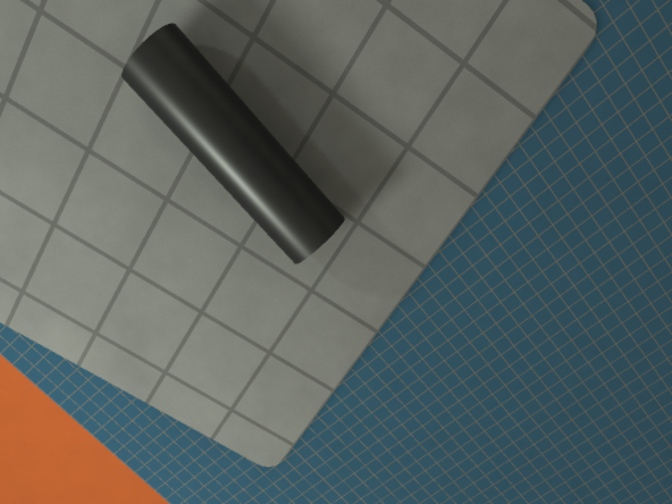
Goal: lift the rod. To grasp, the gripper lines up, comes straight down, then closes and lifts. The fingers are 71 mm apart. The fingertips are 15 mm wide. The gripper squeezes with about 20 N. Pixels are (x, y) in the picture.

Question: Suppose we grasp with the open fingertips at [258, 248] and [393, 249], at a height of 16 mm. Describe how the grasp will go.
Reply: A finger catches its edge, and pushes it aside.
